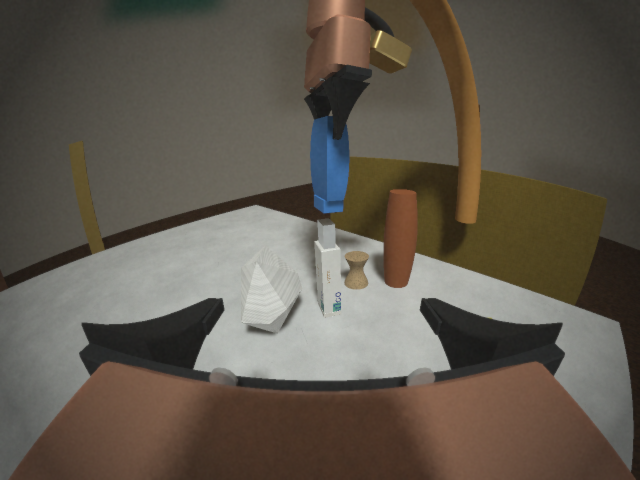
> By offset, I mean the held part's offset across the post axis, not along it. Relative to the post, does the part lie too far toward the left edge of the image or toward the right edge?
It lies too far toward the right edge.

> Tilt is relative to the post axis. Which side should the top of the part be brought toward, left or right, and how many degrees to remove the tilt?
Left, 2°
